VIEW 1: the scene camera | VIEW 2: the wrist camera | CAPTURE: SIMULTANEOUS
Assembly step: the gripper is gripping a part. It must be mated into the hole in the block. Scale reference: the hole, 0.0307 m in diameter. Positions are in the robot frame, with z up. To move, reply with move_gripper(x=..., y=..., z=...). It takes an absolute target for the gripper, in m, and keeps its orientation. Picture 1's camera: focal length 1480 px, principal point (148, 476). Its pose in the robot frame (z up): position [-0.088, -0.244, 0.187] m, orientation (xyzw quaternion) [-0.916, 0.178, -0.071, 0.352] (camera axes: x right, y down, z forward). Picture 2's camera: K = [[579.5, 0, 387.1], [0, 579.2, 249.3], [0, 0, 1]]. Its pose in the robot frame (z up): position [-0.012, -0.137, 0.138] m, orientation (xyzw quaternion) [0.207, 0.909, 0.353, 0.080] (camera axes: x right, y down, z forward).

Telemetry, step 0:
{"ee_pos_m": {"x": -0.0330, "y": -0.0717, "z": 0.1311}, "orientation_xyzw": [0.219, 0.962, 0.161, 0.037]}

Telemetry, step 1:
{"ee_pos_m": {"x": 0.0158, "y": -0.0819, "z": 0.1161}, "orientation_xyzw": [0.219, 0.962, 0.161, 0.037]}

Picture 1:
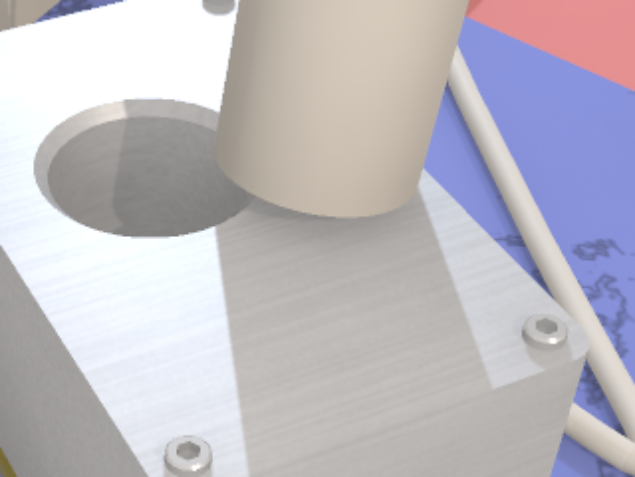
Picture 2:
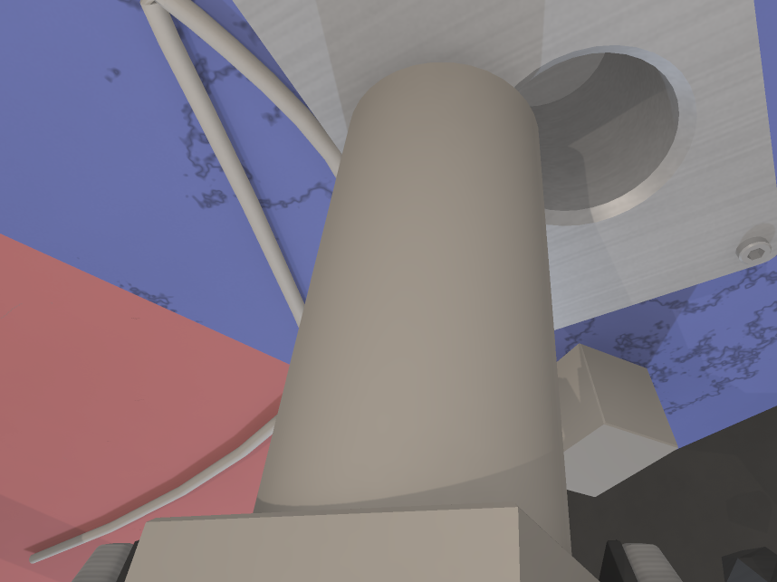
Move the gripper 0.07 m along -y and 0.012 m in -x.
move_gripper(x=0.0038, y=-0.1519, z=0.1161)

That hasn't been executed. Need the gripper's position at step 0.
{"x": -0.0330, "y": -0.0717, "z": 0.1311}
